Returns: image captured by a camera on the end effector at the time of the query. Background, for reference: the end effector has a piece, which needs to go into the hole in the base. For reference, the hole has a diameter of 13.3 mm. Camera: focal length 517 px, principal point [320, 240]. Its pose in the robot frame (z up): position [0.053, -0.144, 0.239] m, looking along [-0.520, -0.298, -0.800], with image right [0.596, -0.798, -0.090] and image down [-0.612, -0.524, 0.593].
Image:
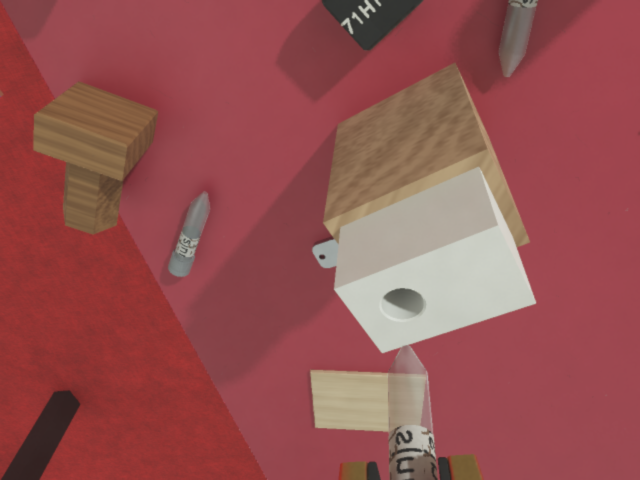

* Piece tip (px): [406, 348]
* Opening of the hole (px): [402, 305]
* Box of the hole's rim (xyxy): [381, 289, 424, 320]
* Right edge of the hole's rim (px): [424, 304]
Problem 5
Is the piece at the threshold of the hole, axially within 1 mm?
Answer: No
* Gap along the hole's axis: 14.6 mm
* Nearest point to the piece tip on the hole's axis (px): [404, 340]
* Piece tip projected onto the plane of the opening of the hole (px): [404, 312]
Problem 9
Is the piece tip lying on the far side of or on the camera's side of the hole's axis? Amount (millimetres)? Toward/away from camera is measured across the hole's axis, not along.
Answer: Far side, 3.2 mm
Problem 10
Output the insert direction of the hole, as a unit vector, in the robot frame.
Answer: [0.00, 0.00, -1.00]
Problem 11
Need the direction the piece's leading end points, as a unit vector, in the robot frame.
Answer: [0.00, 0.00, -1.00]
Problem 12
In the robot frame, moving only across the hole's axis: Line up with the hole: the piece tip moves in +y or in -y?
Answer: +y
